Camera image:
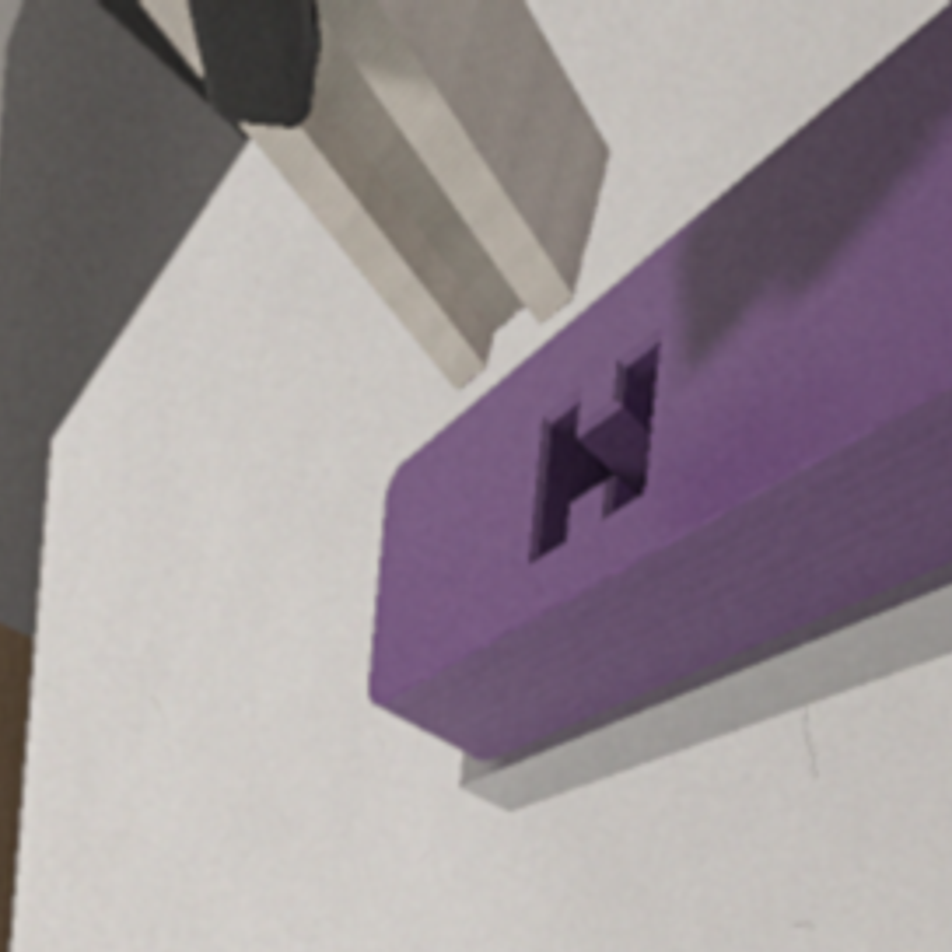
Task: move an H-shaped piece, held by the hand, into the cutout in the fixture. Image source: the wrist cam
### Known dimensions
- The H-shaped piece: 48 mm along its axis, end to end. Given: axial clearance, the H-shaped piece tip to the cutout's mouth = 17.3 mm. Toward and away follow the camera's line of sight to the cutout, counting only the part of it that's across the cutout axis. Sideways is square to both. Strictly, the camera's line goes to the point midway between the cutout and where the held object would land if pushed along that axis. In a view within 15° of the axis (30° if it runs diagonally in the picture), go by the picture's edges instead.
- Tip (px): [532, 280]
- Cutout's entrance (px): [591, 452]
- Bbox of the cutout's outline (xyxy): [533, 343, 656, 549]
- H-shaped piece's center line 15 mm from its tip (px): [434, 138]
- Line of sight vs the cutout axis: 56°
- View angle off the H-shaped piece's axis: 69°
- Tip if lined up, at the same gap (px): [491, 360]
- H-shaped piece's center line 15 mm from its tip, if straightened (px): [426, 171]
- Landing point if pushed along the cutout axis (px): [632, 384]
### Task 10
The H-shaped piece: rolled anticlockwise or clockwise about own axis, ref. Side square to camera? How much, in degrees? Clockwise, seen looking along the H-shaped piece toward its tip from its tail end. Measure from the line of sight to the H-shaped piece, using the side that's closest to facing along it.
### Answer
35° clockwise
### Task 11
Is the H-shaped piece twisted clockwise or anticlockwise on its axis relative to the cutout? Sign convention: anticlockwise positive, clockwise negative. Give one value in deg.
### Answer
0
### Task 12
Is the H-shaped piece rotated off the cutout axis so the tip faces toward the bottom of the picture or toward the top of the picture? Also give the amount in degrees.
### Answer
9° down
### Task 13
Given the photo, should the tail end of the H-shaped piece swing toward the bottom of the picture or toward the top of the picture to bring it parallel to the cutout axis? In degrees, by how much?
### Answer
9° down
